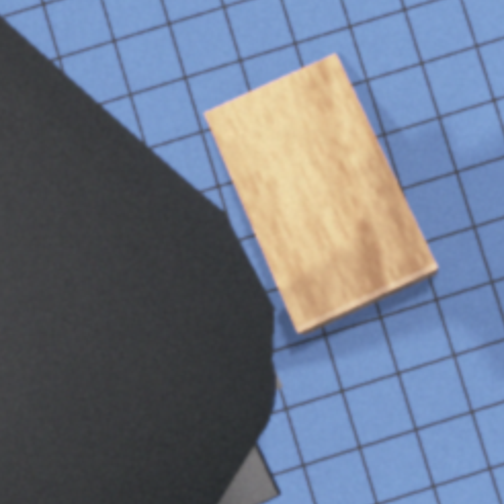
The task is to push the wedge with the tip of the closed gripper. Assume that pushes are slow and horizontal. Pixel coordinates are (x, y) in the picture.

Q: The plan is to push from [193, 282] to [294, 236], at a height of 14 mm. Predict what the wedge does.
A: It slides along with almost no turn.
